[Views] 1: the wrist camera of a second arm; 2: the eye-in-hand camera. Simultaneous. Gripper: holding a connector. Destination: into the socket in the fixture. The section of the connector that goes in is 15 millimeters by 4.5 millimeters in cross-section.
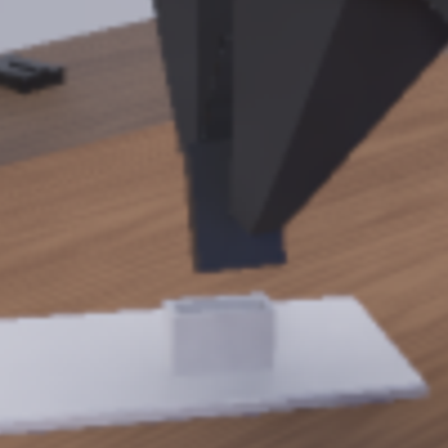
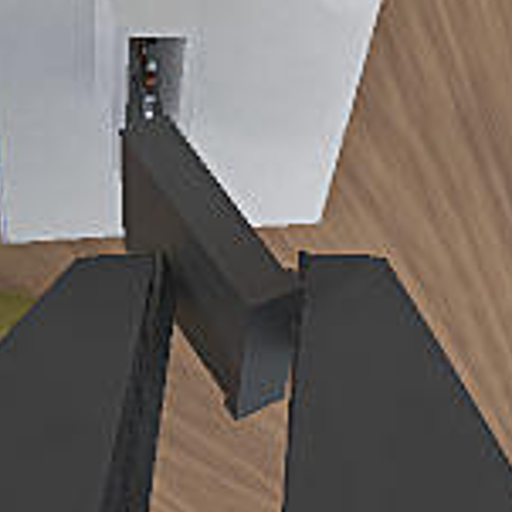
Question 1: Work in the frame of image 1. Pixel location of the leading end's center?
[239, 269]

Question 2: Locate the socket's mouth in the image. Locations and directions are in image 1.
[219, 305]

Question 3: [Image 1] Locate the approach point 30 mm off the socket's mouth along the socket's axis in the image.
[227, 134]

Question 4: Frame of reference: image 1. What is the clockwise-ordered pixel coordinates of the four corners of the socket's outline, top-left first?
[172, 302], [259, 296], [267, 308], [178, 313]

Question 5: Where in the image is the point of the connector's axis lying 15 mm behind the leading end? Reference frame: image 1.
[232, 178]

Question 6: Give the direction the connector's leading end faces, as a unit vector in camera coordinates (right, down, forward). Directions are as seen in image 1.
[0.07, 0.99, 0.10]

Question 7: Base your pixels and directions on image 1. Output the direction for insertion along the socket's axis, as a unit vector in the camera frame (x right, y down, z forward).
[-0.09, 0.93, 0.37]

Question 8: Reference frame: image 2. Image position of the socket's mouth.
[153, 102]

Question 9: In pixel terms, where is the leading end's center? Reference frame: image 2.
[143, 182]

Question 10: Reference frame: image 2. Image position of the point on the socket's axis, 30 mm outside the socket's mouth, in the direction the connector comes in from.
[217, 378]

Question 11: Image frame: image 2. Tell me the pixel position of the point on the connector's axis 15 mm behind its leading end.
[227, 300]

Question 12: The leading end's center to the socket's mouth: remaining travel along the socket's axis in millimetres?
7.2 mm

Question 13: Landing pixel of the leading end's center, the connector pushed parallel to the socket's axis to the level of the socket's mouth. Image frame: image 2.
[130, 123]

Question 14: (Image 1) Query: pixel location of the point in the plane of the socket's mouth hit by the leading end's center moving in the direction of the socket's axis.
[237, 308]

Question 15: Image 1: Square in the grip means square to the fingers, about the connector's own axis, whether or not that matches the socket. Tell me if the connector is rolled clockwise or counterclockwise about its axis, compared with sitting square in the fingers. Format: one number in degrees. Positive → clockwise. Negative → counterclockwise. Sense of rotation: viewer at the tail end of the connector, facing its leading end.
+14

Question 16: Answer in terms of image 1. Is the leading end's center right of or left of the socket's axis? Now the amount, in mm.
3.1 mm right

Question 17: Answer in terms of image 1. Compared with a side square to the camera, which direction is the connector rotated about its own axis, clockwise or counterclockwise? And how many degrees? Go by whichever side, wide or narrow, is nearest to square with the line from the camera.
17 degrees counterclockwise

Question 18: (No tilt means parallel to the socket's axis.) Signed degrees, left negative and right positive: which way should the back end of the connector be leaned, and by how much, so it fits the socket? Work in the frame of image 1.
+8°

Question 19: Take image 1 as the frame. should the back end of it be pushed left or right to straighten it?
right

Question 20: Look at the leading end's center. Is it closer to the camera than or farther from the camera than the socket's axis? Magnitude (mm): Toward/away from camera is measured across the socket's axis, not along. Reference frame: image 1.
1.2 mm closer

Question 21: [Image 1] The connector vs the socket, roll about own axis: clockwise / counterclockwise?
Counterclockwise

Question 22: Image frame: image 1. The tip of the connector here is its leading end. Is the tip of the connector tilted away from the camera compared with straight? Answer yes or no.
no

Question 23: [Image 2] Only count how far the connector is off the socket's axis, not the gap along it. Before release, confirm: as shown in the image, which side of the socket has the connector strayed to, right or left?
Left

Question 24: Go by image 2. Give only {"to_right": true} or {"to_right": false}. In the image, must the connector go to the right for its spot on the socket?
{"to_right": true}
